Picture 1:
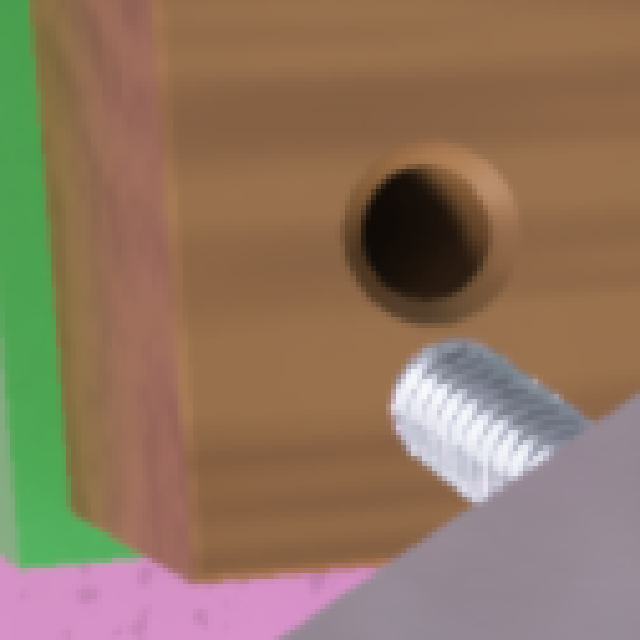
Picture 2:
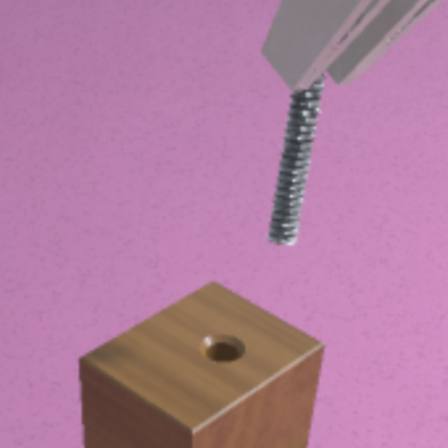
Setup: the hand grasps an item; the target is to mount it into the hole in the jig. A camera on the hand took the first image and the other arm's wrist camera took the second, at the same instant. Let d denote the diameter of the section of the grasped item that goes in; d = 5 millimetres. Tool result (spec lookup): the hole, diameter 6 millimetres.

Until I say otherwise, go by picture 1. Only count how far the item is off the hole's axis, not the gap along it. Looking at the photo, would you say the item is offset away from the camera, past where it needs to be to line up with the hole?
No
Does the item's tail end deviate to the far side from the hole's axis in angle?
yes
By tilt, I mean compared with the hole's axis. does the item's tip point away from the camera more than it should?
no
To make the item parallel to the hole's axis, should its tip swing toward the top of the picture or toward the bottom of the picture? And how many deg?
12° down
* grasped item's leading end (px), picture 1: [449, 398]
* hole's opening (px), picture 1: [432, 234]
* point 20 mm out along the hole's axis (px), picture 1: [586, 252]
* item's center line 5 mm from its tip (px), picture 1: [505, 441]
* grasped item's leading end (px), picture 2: [281, 241]
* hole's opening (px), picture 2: [222, 348]
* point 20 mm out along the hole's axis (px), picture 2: [230, 244]
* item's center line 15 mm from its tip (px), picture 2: [298, 139]
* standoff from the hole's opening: 21.2 mm
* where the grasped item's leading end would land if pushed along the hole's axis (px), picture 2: [267, 351]
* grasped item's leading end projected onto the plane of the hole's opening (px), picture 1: [303, 358]
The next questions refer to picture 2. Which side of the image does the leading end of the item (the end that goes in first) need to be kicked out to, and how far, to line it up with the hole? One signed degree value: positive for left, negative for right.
-3°
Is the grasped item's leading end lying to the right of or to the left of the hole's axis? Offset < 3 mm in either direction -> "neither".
right
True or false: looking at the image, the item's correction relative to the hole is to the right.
False
